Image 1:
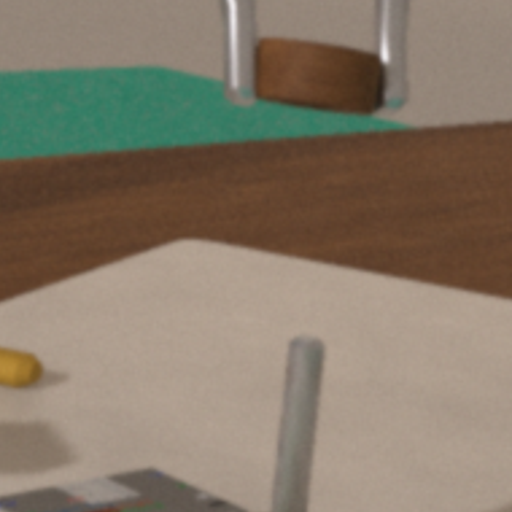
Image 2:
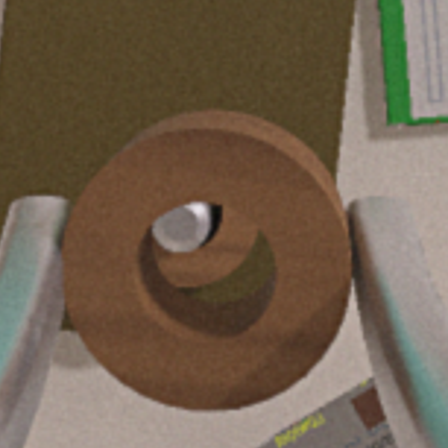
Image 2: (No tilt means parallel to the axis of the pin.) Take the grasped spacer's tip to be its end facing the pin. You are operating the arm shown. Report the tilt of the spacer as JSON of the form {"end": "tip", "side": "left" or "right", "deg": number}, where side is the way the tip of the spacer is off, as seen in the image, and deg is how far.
{"end": "tip", "side": "right", "deg": 5.1}

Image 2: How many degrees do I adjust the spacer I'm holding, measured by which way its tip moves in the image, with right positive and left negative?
-5.1°

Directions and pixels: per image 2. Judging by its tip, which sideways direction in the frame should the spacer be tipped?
Left

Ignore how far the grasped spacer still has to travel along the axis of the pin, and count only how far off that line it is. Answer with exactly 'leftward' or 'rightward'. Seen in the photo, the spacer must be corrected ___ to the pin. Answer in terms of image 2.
leftward

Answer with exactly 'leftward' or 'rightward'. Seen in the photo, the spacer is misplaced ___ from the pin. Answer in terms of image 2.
rightward

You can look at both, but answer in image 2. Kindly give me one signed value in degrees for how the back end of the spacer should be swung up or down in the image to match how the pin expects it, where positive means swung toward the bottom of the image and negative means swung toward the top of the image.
-10.8°

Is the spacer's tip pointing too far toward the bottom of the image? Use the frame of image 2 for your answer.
No
